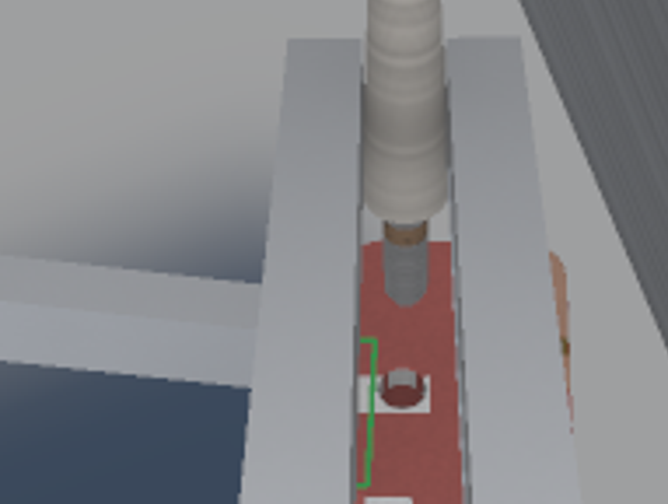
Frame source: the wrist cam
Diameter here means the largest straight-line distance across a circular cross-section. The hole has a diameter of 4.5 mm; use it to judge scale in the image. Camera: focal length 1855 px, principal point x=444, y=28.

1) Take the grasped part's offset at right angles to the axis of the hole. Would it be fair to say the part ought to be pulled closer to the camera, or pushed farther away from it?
pulled
